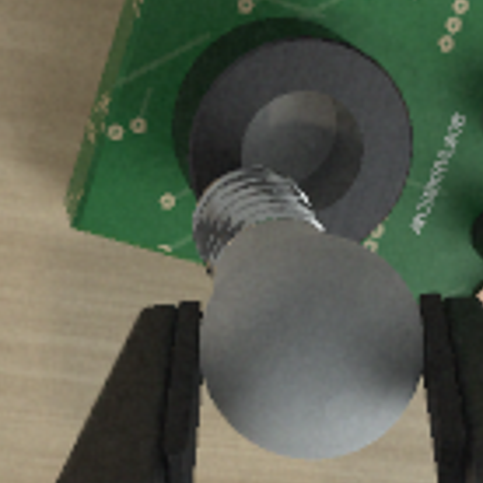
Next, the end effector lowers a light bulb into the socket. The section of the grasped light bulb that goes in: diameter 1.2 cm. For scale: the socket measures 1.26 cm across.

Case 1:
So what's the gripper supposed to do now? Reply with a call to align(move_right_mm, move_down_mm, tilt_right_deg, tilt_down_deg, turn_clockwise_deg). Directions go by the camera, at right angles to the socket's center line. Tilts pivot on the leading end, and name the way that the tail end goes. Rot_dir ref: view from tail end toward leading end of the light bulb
align(6.2, -5.4, -3, -11, 0)
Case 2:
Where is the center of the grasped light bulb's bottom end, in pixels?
(249, 218)
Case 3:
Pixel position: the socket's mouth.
(302, 153)
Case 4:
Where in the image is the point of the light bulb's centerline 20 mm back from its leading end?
(298, 320)
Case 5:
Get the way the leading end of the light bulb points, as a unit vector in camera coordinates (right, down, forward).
[-0.21, -0.55, 0.81]
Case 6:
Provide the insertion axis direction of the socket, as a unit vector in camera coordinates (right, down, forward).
[-0.16, -0.39, 0.91]
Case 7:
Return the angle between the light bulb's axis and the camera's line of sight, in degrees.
30°
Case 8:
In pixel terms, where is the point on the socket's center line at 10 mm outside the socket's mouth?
(324, 177)
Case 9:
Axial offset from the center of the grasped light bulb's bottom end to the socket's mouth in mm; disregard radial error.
4 mm
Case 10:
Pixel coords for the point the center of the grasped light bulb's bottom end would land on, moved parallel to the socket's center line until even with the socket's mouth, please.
(242, 208)
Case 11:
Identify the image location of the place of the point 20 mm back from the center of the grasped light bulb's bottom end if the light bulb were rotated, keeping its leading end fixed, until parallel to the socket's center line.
(289, 280)
